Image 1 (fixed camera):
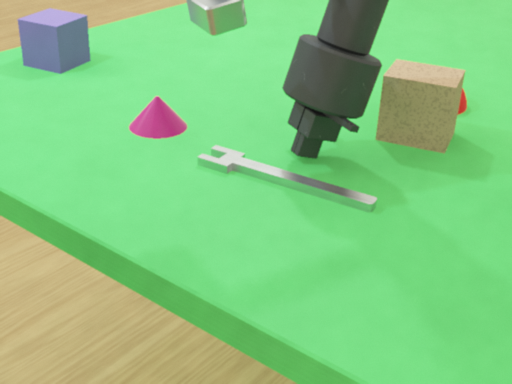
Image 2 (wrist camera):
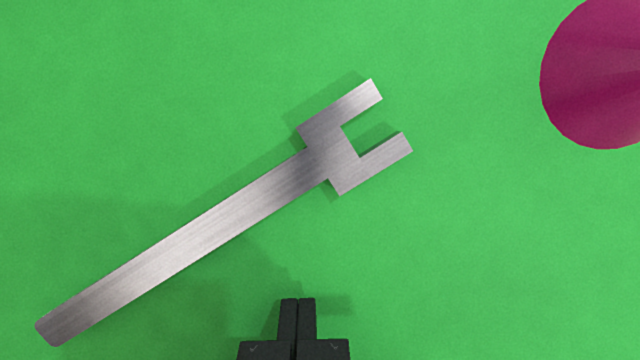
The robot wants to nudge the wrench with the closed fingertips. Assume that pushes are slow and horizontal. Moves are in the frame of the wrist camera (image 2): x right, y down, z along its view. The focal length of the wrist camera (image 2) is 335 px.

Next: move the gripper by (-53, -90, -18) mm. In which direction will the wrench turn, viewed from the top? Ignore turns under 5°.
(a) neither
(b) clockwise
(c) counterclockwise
c
